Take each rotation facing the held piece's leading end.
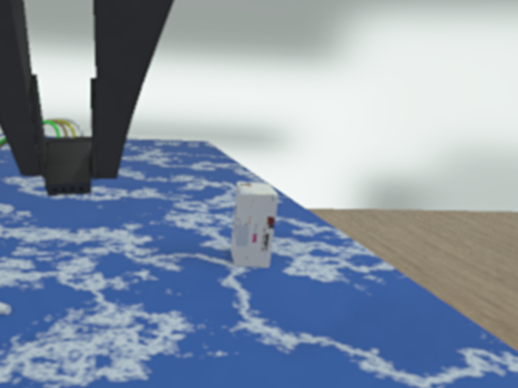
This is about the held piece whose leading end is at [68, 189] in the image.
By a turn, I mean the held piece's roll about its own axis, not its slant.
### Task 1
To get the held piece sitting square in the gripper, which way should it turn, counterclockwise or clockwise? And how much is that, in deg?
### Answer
7 degrees clockwise
